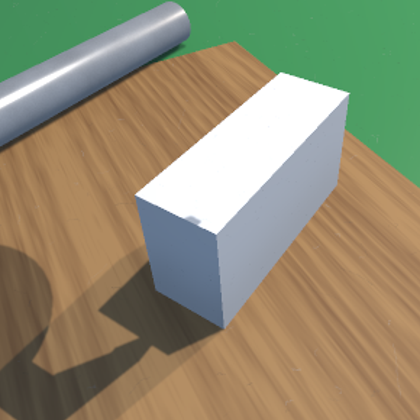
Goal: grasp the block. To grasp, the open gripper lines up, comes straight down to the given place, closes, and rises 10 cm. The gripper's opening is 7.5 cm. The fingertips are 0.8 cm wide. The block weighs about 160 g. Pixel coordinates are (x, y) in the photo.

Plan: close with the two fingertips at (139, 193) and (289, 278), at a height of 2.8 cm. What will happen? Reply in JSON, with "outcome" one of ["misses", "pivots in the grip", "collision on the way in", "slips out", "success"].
{"outcome": "success"}
